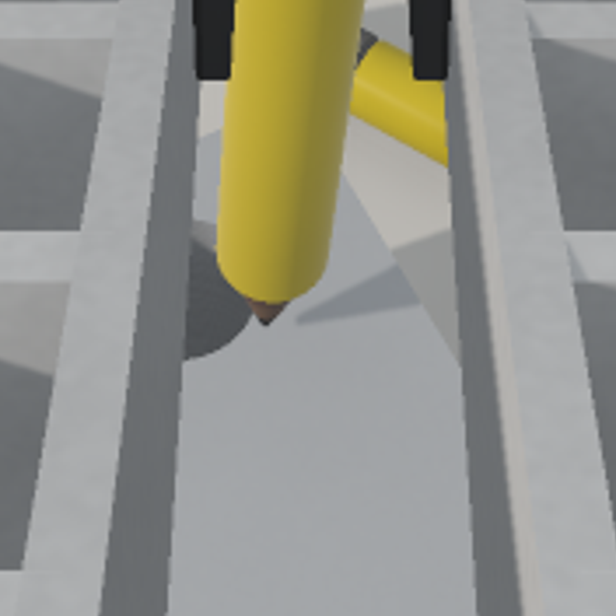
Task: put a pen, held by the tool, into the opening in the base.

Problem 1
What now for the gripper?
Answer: Tilt the pen's back end 4° to the left, pivoting on its leading end. Move the pen 6 mm to the left and 4 mm away from the viewer. Then guide it straight in.
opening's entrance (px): [182, 287]
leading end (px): [265, 321]
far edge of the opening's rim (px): [178, 219]
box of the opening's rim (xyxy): [106, 219, 258, 359]
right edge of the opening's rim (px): [258, 280]
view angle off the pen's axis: 26°
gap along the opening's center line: 2 mm
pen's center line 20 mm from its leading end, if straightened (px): [259, 186]
